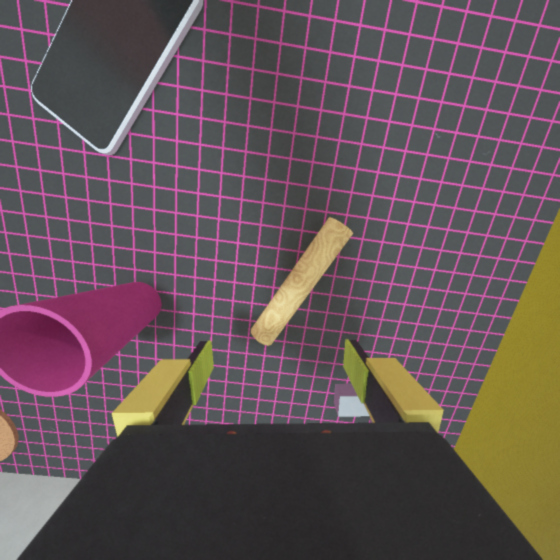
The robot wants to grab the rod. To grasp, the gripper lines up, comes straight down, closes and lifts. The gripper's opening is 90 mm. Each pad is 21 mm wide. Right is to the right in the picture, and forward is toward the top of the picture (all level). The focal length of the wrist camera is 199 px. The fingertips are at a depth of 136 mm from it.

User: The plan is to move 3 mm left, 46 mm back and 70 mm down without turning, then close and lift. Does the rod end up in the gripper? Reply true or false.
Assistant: false

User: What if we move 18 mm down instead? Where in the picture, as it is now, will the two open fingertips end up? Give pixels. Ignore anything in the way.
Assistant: (220, 339) and (336, 339)

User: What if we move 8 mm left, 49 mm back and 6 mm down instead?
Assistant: (210, 406) and (326, 405)

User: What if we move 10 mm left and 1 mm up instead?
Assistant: (197, 354) and (330, 353)

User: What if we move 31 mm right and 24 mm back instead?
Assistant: (259, 383) and (384, 382)
